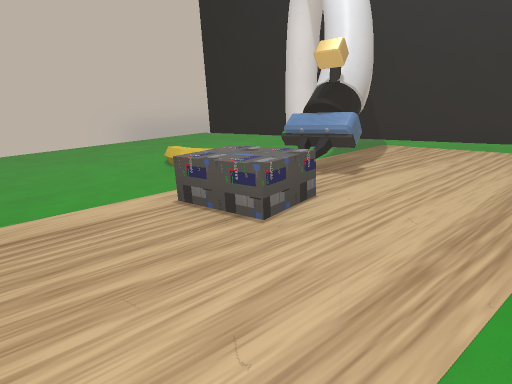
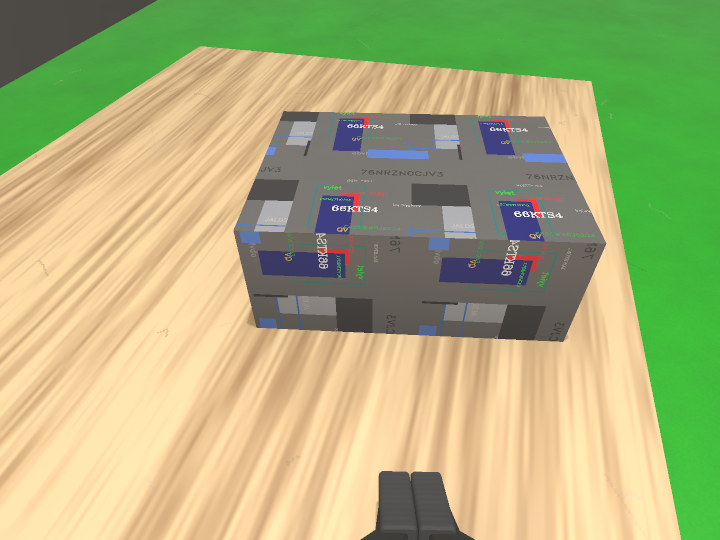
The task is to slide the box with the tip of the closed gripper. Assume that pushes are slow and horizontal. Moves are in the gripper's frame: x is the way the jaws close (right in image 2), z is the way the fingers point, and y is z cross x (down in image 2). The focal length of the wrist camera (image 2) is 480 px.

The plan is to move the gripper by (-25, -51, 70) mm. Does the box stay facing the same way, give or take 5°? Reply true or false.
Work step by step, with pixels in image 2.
The push goes from (409, 494) to (331, 257).
In image 2, it goes mostly up.
The center of mass is at (409, 215). Projected to the push's height, it's at (408, 237).
The push's line passes left of the center of mass.
Pushing up, left of the center of mass, turns it clockwise.
Answer: false

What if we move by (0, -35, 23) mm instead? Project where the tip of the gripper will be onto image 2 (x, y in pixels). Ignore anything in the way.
(405, 332)

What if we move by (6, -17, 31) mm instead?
(423, 381)

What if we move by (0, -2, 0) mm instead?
(409, 488)
